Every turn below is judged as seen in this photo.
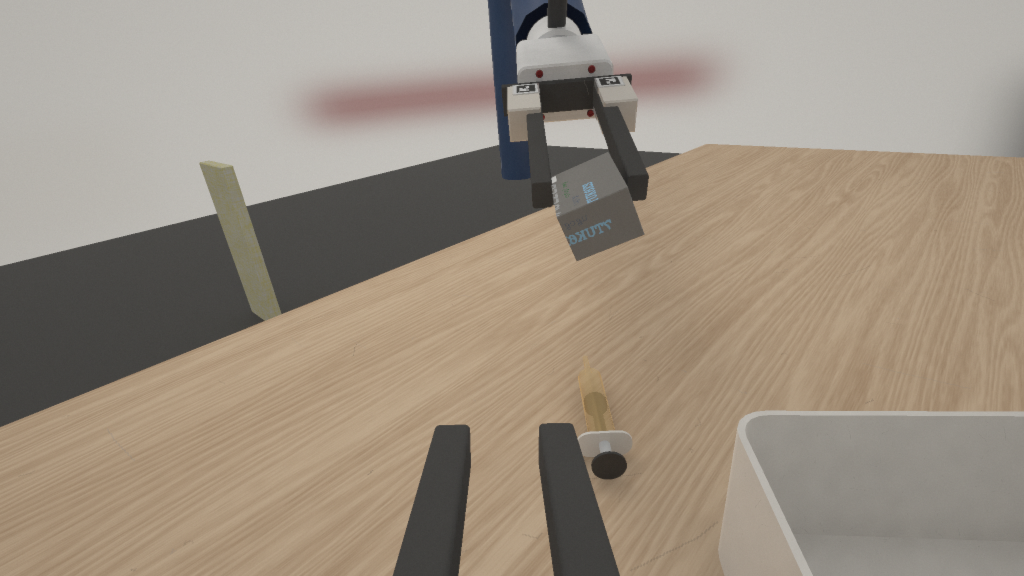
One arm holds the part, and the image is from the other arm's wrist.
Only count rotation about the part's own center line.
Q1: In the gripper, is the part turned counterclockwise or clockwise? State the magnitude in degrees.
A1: 20° counterclockwise
